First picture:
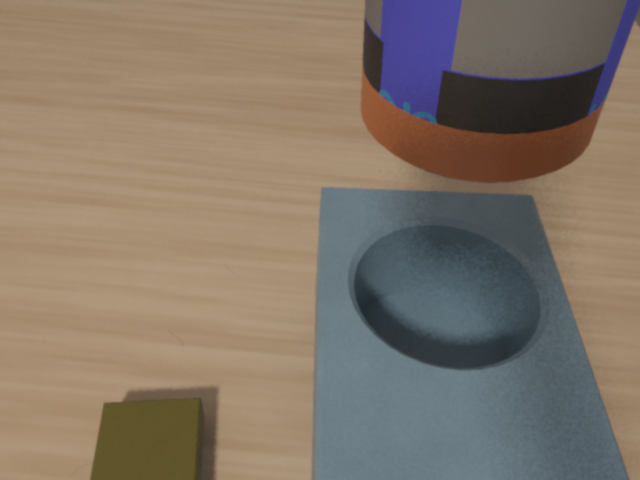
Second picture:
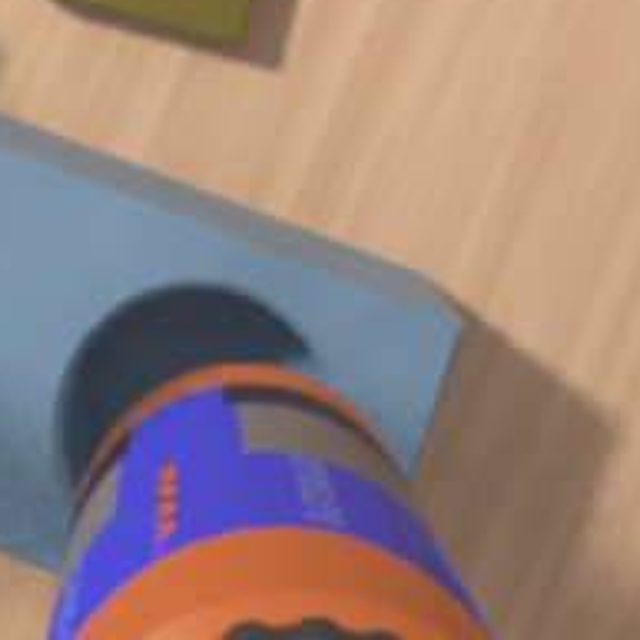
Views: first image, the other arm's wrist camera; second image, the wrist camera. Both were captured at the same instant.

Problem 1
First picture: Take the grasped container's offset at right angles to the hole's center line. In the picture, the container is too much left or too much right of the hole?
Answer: Too much left

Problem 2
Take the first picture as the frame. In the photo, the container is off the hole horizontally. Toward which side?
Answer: The left side

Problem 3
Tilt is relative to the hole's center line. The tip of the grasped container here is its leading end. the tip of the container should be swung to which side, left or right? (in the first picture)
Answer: left

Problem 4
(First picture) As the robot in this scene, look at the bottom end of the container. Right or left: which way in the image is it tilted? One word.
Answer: right

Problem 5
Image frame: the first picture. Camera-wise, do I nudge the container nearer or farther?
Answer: nearer

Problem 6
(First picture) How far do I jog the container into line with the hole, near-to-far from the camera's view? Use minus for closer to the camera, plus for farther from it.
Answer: -5.6 mm

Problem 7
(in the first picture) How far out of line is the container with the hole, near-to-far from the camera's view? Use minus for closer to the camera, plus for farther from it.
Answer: +5.6 mm
